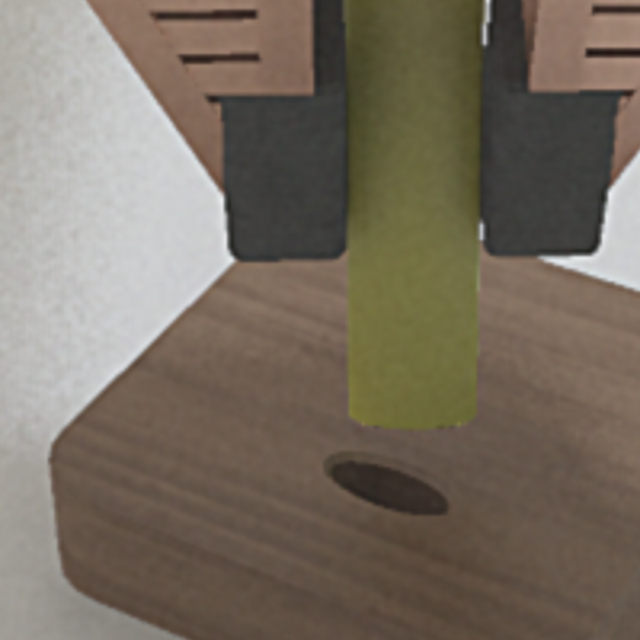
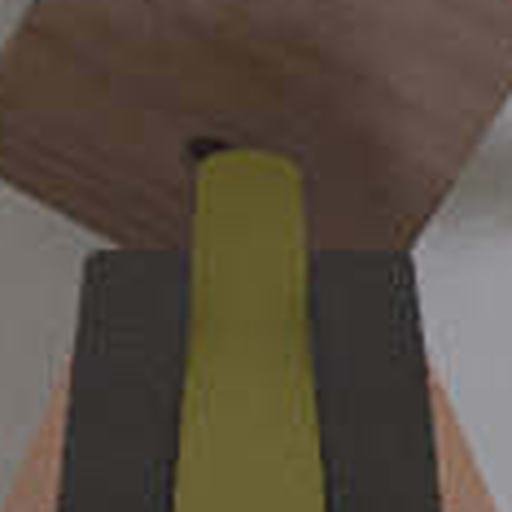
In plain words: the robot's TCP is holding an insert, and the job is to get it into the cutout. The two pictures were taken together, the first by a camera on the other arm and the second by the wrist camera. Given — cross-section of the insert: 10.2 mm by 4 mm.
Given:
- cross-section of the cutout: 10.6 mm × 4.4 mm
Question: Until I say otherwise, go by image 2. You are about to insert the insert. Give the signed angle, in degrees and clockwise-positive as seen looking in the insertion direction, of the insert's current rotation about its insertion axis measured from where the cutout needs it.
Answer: -28°

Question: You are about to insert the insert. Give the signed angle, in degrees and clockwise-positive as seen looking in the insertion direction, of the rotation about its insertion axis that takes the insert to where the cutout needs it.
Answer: +28°

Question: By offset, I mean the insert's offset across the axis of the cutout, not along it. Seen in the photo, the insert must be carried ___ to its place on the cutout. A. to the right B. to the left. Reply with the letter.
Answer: B

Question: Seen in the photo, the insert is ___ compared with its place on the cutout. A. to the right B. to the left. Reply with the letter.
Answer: A

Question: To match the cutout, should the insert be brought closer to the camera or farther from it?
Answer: Farther

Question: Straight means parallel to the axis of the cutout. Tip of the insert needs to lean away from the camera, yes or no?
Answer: No
